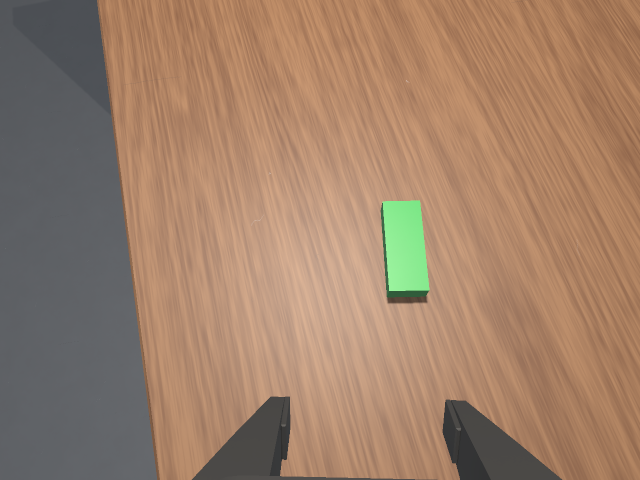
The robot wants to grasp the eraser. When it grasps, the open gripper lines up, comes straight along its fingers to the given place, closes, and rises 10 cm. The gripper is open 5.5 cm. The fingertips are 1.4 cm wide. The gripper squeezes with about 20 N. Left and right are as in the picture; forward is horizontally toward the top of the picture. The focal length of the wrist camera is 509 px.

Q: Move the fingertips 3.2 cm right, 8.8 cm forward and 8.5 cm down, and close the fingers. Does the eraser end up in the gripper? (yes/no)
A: yes
